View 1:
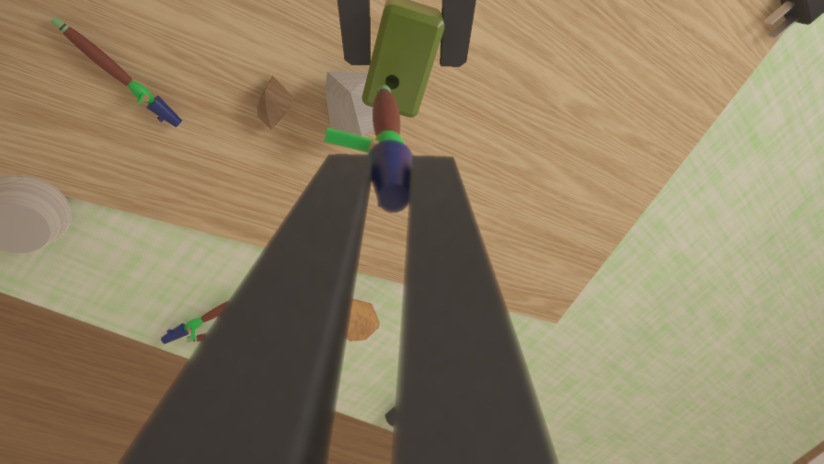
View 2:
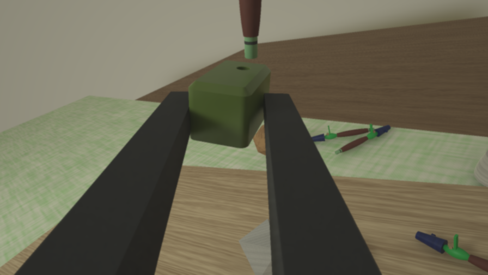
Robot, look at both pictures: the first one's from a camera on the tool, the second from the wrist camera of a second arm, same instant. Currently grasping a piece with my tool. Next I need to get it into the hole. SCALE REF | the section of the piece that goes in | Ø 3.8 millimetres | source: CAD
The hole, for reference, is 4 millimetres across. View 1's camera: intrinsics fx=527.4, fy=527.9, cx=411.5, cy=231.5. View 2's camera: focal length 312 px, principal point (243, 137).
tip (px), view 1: (383, 92)
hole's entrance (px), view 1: (391, 82)
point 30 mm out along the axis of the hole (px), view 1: (387, 121)
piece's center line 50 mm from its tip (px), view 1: (390, 158)
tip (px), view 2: (251, 57)
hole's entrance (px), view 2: (243, 68)
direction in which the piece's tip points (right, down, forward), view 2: [0.03, 0.86, 0.51]
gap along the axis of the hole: 2.9 mm
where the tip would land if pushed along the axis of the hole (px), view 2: (250, 67)
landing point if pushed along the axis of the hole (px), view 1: (384, 88)
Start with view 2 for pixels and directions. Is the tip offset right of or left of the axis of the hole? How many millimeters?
right, 2.1 mm
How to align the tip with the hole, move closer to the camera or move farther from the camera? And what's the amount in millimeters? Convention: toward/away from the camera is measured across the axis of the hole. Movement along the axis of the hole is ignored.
closer, 1.8 mm
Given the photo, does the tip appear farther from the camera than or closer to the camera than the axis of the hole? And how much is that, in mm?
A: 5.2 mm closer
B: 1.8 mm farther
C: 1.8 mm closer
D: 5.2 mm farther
B
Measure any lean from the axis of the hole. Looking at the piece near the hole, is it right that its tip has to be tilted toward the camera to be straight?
Yes
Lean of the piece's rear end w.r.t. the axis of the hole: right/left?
left
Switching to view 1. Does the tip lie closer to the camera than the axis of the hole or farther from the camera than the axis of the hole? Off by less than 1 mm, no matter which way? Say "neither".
farther
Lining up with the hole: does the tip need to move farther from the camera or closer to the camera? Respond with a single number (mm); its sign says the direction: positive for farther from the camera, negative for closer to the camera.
-2.1
